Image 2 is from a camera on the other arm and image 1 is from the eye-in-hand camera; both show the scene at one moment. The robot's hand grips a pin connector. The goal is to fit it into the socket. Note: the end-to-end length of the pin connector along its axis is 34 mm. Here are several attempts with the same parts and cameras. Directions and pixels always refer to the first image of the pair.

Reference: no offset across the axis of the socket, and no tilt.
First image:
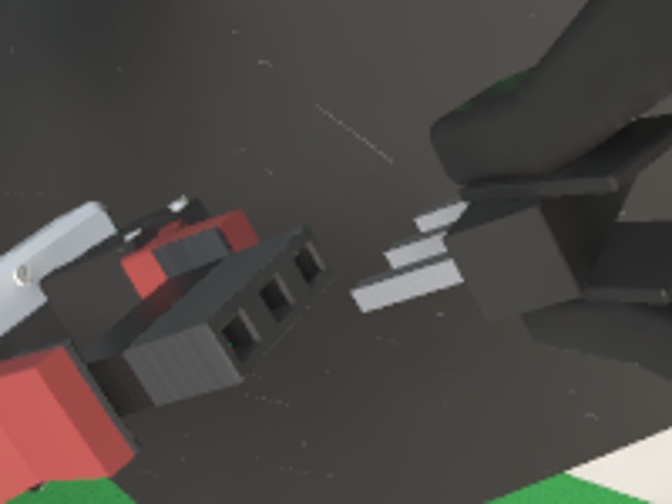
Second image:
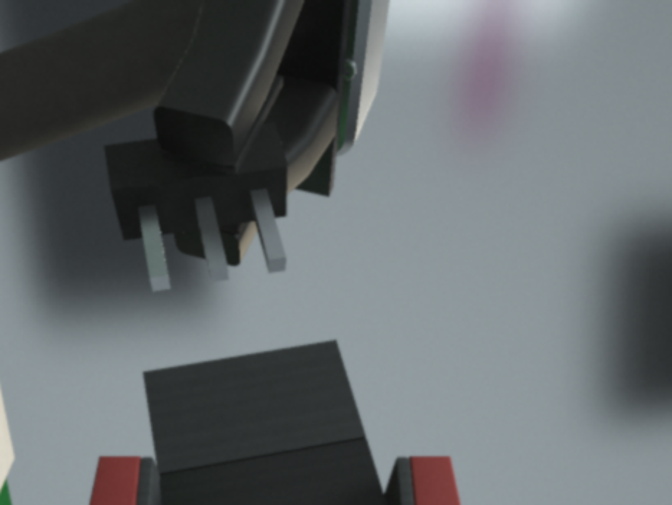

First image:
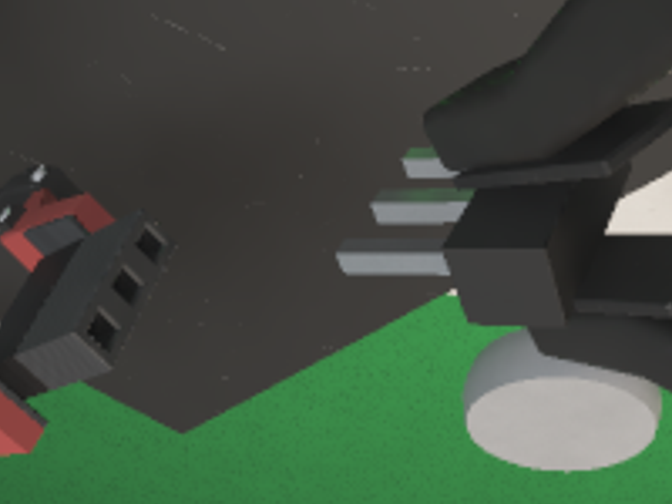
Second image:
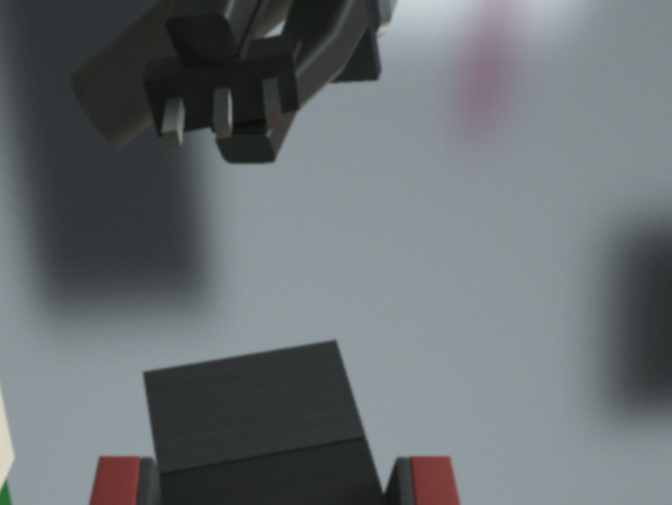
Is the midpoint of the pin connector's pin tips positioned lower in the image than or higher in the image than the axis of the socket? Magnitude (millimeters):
3 mm lower
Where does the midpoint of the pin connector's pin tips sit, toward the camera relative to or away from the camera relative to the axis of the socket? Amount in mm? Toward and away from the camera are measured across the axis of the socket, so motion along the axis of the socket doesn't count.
7 mm toward
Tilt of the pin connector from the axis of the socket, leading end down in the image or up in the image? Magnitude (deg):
17° up
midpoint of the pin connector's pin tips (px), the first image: [379, 206]
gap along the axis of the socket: 67 mm

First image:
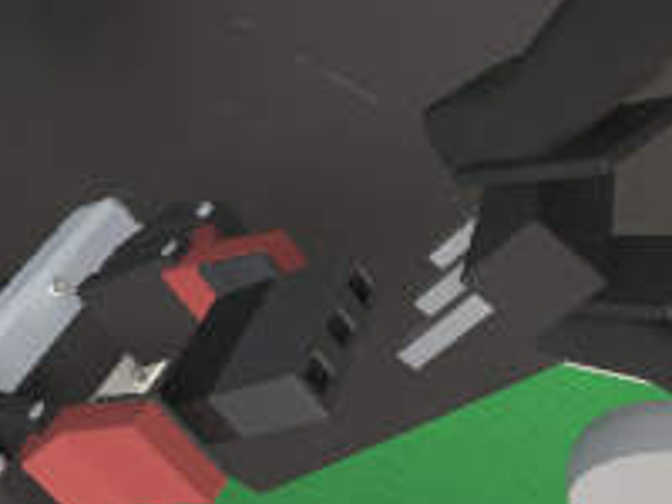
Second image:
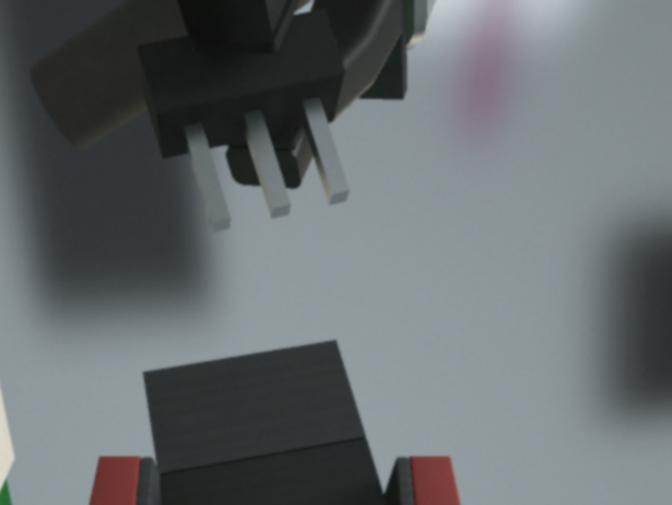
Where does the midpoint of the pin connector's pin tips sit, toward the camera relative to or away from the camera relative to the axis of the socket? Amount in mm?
16 mm toward
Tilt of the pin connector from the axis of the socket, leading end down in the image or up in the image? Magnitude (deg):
18° down
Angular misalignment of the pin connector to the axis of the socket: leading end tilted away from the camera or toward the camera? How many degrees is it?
6° away
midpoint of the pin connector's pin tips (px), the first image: [424, 303]
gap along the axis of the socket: 29 mm
